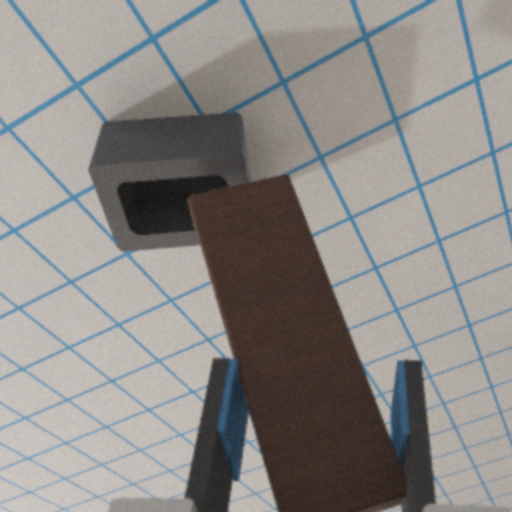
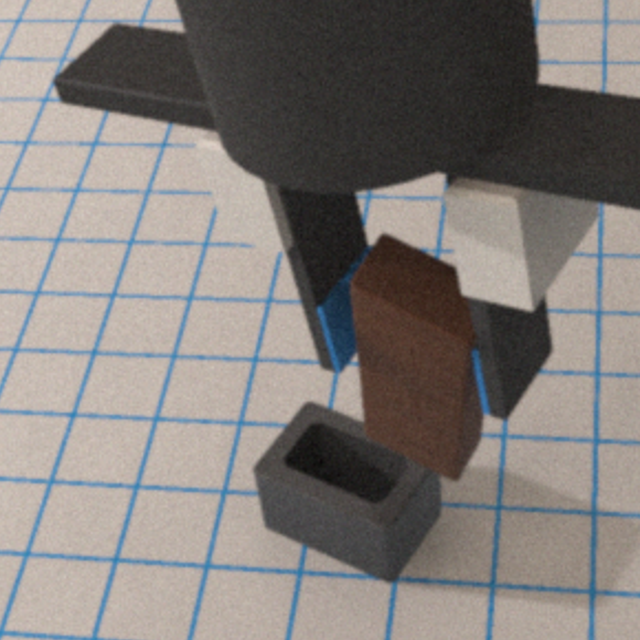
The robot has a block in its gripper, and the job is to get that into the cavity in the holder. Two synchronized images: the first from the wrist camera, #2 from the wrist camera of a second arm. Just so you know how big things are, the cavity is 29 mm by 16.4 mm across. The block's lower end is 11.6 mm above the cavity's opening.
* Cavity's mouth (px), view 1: (177, 206)
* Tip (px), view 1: (240, 201)
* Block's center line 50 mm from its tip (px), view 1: (300, 377)
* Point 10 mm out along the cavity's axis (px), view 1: (174, 228)
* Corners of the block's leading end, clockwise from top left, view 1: (188, 195), (287, 173), (288, 206), (196, 227)
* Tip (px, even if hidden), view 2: (422, 437)
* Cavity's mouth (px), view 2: (345, 461)
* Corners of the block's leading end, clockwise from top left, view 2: (390, 394), (479, 440), (455, 481), (365, 434)
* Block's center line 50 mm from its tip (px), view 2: (424, 355)
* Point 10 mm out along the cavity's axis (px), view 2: (342, 435)
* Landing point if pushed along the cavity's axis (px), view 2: (424, 467)
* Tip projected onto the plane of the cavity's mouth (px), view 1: (240, 176)

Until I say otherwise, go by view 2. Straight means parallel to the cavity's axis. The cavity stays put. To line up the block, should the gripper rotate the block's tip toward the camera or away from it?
Rotate the tip 20.8° toward the camera.

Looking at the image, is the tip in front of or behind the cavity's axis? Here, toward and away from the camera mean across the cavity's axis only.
In front

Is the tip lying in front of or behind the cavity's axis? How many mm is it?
In front, 4.1 mm

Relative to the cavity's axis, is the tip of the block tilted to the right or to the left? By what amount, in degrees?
Left, 0.4°

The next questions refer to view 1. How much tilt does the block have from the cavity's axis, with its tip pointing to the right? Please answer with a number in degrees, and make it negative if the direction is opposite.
-15.1

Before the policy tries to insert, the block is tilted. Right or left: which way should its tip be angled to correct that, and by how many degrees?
Right, 15.1 degrees
